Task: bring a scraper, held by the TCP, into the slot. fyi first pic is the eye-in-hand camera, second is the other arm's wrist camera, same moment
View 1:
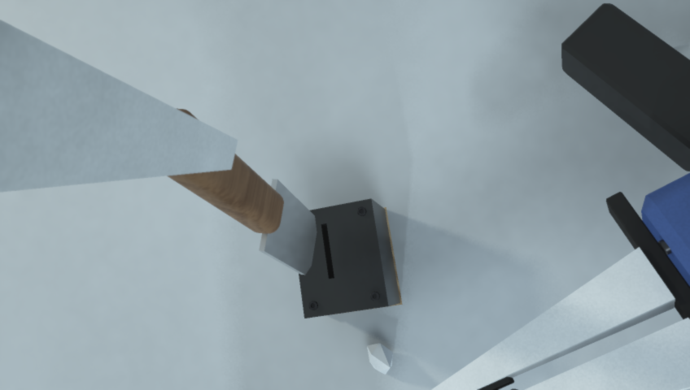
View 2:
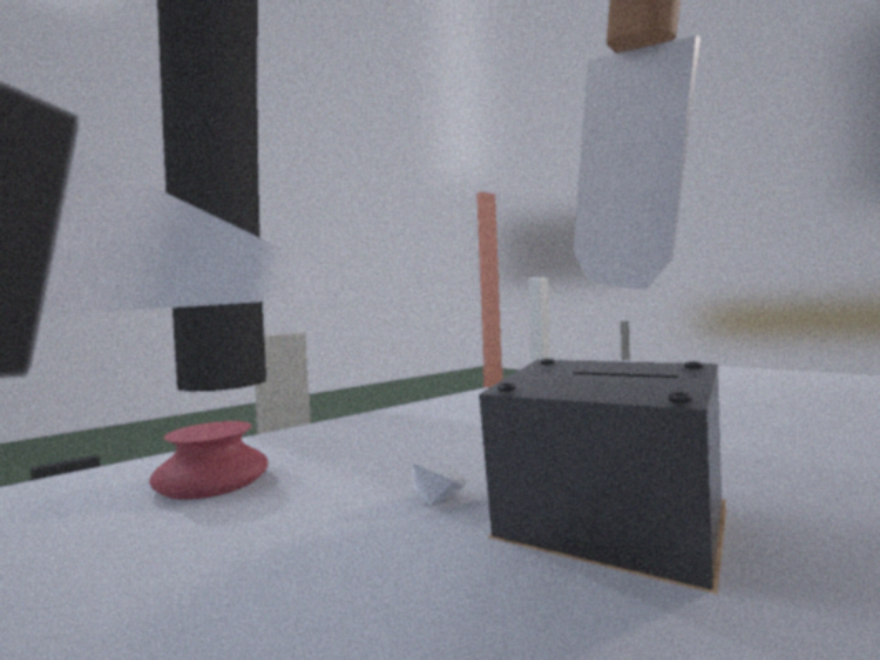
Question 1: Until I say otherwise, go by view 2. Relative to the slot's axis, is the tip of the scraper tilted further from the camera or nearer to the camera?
Further
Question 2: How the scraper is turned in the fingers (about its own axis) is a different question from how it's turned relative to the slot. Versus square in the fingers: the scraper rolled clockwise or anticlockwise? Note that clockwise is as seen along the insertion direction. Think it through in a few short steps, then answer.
Across its tip, its midline runs from (590, 282) to (645, 289)
Square in the fingers, that would run from (593, 282) to (642, 290)
So it's rolled about 9° anticlockwise
=> Anticlockwise
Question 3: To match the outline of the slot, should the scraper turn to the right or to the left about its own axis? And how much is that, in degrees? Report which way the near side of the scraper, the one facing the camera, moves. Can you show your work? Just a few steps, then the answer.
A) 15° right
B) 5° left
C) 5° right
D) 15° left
Across its tip, its midline runs from (590, 282) to (645, 289)
Matched to the slot, that would run from (587, 283) to (647, 288)
So it's rolled about 15° to the left
=> A
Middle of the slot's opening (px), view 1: (327, 250)
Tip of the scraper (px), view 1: (313, 248)
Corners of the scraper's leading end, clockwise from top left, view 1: (314, 231), (316, 232), (311, 265), (309, 265)
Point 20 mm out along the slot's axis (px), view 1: (315, 248)
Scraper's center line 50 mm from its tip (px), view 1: (274, 218)
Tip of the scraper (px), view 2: (616, 285)
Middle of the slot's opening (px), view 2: (622, 374)
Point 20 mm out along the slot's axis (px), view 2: (618, 300)
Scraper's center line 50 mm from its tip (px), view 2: (636, 76)
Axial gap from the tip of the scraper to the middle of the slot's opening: 23.8 mm
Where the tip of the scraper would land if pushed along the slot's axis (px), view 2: (621, 374)
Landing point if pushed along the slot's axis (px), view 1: (327, 251)
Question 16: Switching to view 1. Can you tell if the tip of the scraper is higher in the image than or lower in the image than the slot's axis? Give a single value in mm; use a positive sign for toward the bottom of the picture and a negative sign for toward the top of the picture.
0.3
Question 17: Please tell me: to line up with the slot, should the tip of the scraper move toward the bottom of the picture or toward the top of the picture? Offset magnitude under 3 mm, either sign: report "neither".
neither
